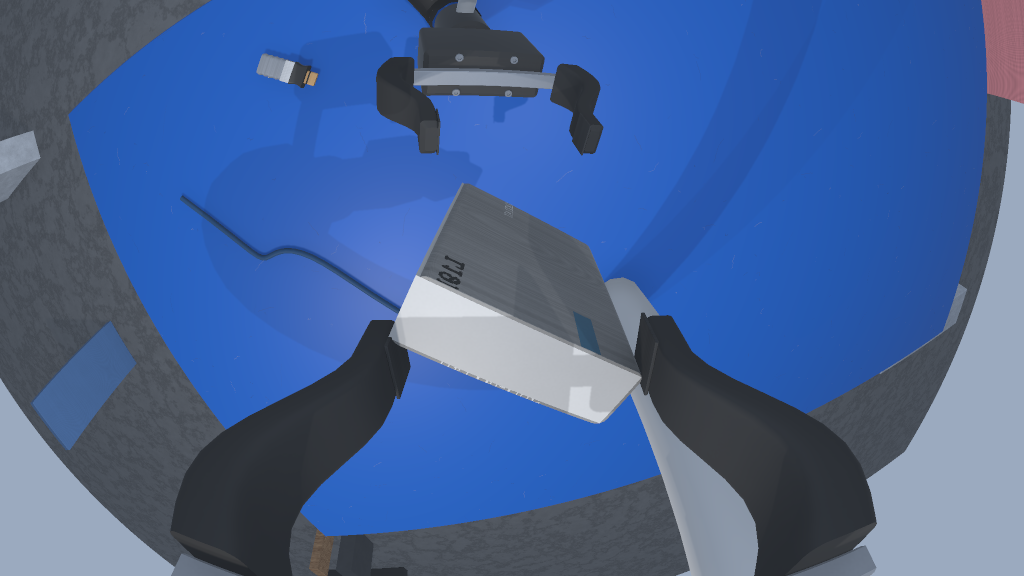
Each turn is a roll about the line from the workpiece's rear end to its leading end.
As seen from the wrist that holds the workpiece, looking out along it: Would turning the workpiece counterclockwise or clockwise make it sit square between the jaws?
counterclockwise
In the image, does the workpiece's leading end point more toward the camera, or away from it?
away
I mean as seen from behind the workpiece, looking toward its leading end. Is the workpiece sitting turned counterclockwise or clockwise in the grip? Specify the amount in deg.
30 degrees clockwise
